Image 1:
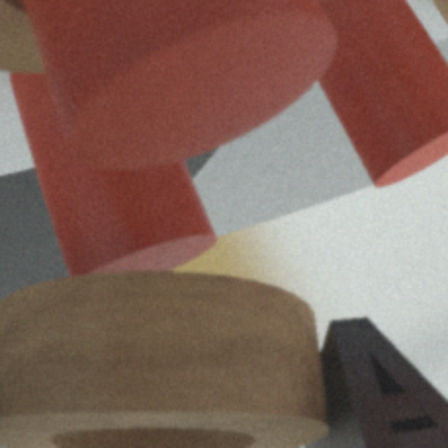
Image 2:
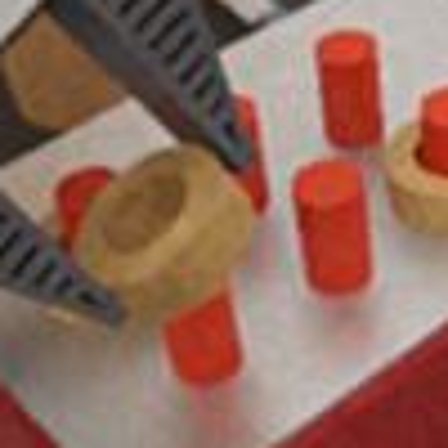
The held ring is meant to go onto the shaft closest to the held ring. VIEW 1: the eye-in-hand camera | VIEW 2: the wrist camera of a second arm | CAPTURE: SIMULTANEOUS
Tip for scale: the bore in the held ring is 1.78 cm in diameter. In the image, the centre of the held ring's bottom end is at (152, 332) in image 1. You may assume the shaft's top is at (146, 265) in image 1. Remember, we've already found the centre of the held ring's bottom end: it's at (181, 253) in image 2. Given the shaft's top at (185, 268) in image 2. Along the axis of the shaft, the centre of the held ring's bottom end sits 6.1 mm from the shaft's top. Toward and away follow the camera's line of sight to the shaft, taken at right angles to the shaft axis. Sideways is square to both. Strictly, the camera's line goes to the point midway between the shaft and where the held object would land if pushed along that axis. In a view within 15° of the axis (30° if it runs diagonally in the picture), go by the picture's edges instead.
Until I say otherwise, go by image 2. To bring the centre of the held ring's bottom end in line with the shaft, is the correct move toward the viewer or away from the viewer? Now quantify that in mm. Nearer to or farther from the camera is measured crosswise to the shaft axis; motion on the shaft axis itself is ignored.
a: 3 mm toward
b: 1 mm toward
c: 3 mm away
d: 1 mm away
c

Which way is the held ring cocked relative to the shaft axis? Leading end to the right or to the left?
Right
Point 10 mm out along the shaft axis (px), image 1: (184, 362)
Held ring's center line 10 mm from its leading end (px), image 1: (152, 432)
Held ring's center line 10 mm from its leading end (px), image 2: (149, 217)
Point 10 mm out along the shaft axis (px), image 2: (175, 225)
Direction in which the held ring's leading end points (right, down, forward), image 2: [0.38, 0.63, 0.67]
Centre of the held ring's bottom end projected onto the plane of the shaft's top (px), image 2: (187, 278)
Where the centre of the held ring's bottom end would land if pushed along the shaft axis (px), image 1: (130, 275)

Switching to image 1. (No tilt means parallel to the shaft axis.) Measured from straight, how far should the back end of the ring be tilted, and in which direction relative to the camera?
15°, away from the camera

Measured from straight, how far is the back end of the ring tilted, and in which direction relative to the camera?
15°, toward the camera

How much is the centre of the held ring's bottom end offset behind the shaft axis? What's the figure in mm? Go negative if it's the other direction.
2

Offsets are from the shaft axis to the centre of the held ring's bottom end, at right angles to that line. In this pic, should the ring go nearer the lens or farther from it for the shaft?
Nearer
